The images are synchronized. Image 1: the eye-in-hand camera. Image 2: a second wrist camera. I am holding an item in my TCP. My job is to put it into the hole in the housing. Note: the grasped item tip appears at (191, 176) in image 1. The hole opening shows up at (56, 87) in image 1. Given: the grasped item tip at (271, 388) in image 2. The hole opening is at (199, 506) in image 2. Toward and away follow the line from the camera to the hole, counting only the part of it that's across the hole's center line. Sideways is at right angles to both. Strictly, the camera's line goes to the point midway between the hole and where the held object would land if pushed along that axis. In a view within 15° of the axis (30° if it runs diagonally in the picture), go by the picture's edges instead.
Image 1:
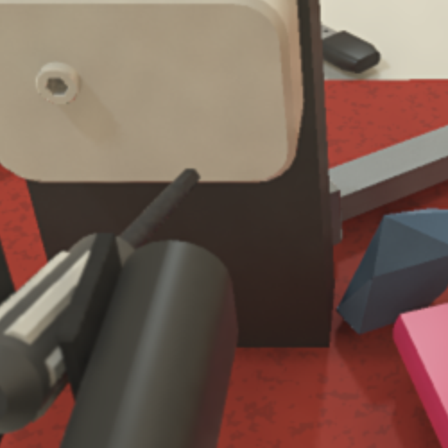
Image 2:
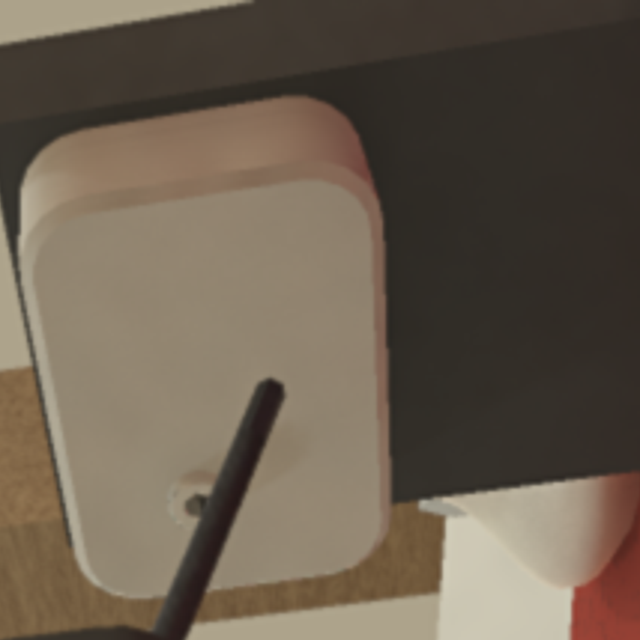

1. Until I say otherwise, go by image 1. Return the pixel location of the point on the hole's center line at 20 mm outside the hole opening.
(25, 143)
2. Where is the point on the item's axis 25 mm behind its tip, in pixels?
(154, 216)
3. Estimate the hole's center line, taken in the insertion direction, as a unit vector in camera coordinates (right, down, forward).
[0.00, -0.57, 0.82]
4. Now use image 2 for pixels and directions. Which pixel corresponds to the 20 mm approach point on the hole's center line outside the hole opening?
(210, 599)
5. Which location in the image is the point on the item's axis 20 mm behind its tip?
(226, 496)
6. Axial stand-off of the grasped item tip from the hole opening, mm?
16.1 mm
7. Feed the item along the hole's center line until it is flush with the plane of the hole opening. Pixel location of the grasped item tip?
(258, 317)
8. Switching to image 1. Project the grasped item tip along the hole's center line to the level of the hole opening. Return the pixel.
(205, 130)
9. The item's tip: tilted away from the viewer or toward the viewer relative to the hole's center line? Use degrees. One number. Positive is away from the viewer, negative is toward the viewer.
17
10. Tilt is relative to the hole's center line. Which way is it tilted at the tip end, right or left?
right
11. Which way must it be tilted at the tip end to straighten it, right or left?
left
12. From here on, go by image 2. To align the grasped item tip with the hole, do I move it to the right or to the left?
Left
